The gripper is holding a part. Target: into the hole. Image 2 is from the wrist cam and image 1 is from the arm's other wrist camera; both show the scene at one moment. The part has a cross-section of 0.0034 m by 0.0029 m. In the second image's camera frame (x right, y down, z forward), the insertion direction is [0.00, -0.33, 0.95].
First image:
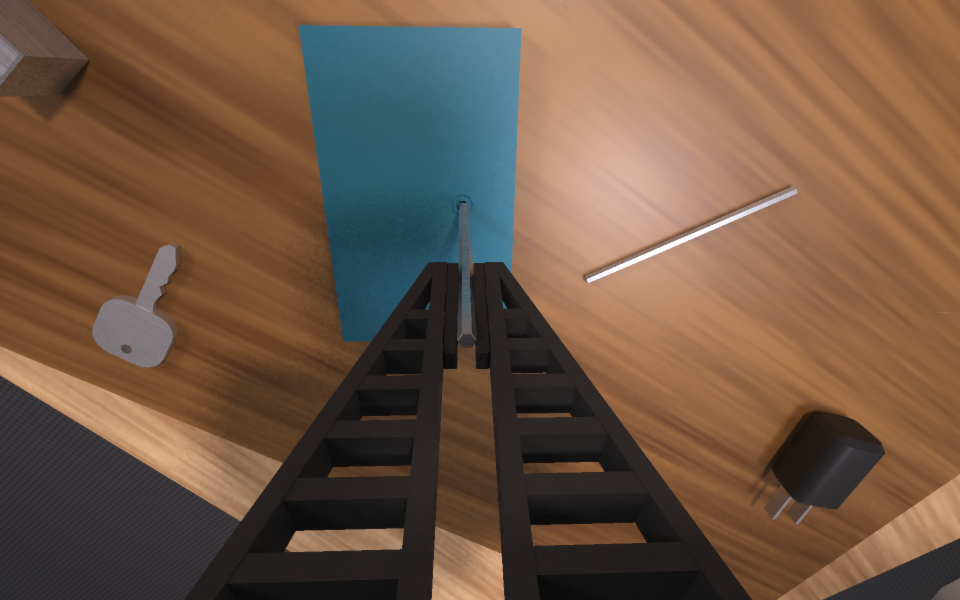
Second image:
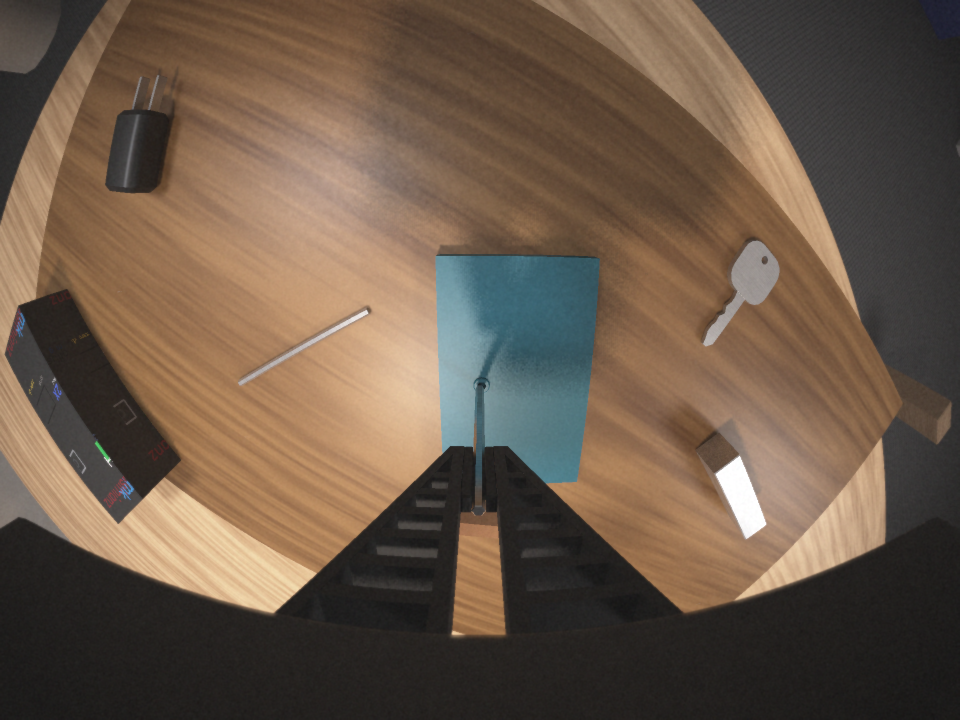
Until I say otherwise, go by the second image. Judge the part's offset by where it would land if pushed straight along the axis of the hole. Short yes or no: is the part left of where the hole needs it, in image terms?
Yes

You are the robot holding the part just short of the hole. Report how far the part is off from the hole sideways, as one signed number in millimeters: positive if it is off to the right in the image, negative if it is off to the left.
-1 mm

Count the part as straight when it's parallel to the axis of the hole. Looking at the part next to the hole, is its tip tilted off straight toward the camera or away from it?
Its tip is tilted off away from the camera.

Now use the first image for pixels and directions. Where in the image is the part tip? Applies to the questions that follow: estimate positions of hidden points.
x=464, y=207

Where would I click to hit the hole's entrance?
x=462, y=206

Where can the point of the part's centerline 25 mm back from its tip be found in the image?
x=465, y=234

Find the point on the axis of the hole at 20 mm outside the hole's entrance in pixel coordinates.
x=461, y=223

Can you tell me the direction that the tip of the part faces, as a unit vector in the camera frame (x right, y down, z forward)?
[-0.04, -0.47, 0.88]

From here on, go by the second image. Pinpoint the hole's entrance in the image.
x=481, y=386

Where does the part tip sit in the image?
x=479, y=388

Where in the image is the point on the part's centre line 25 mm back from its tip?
x=479, y=415

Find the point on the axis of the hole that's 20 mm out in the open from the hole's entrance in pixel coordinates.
x=481, y=408

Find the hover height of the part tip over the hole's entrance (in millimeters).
2

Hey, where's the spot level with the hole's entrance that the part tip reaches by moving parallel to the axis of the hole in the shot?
x=479, y=386

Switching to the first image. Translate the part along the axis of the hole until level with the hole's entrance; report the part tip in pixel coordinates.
x=464, y=205
